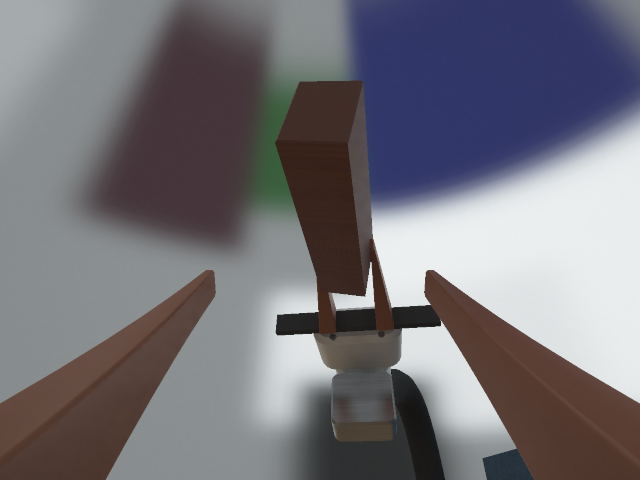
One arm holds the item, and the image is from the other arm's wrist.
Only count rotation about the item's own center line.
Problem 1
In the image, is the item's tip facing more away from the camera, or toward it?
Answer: Toward
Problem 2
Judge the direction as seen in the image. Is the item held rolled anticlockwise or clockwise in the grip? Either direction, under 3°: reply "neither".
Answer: Clockwise
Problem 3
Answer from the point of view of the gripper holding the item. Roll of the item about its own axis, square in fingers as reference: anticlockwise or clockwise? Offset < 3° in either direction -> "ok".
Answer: Anticlockwise
